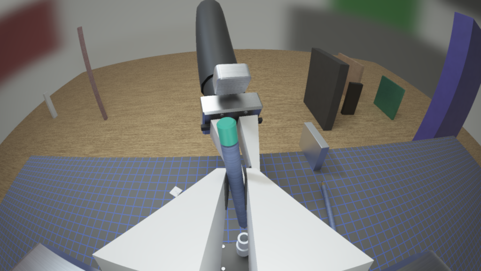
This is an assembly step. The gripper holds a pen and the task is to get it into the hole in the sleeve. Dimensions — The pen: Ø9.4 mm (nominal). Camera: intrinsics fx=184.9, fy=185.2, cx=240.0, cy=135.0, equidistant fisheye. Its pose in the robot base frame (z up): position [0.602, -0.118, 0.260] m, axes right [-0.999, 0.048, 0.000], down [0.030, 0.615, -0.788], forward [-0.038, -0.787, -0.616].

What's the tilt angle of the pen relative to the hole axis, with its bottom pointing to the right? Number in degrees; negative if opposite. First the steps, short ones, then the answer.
Bottom at (244, 228)
50 mm back along its center line: (239, 202)
If it were straight, that would be at (246, 202)
The difference has a component of 6.0 px to the left
At about 1.36 px/mm, that's 6.0 / 1.36 = 4.4 mm
Its upper end leans asin(4.4 / 50) = 5° that way, so its bottom points to the right
=> 5

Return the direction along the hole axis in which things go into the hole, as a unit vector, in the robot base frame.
[0.00, 0.00, -1.00]

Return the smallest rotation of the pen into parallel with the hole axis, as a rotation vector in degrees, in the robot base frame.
[0, -5, 0]

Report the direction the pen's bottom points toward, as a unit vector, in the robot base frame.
[-0.09, 0.00, -1.00]

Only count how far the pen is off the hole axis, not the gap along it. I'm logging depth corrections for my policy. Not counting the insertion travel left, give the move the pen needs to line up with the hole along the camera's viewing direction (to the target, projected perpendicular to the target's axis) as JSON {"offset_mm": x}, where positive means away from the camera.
{"offset_mm": 2.8}

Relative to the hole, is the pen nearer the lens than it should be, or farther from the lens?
Nearer

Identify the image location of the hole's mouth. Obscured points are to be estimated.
(244, 238)

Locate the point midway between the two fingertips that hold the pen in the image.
(236, 180)

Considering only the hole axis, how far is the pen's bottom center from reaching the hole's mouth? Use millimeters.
Hard to tell from this far: about 22 to 45 mm. A closer look would help.

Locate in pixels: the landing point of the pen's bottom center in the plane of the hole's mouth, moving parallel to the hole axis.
(244, 240)

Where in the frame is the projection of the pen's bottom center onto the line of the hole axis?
(244, 225)
